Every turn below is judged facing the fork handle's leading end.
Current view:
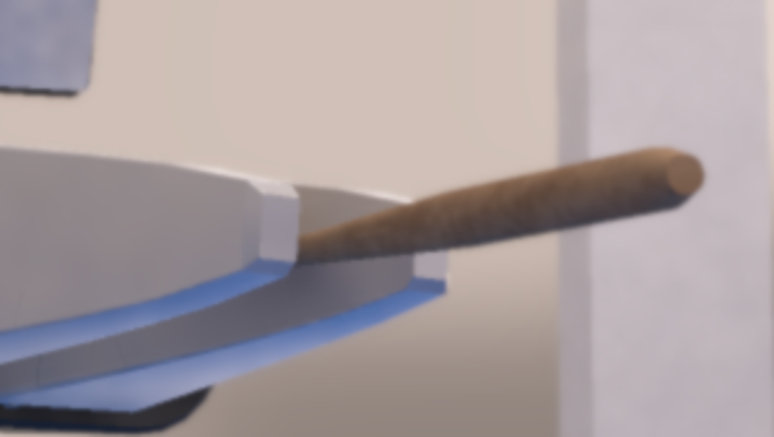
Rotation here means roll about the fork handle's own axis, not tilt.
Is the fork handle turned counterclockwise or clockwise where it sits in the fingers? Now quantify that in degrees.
counterclockwise, 11°
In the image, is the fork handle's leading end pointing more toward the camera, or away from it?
toward
